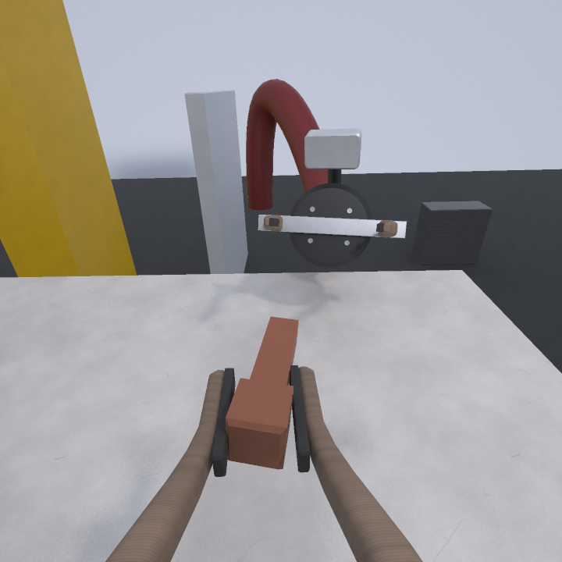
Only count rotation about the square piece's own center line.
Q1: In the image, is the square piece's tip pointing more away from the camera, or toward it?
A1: away
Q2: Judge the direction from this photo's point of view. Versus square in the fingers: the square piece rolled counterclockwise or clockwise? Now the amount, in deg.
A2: clockwise, 4°
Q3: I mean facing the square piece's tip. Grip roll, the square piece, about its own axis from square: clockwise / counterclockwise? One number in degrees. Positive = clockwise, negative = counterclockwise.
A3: -4
